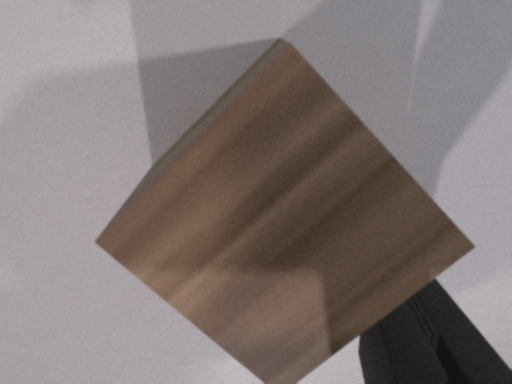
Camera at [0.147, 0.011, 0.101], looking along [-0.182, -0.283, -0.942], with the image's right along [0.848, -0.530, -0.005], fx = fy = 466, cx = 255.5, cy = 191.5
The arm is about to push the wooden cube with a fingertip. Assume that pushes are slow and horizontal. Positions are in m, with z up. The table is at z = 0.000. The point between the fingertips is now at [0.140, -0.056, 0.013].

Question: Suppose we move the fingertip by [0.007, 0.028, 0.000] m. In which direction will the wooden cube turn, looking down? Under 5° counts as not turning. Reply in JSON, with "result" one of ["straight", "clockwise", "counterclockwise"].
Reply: {"result": "counterclockwise"}
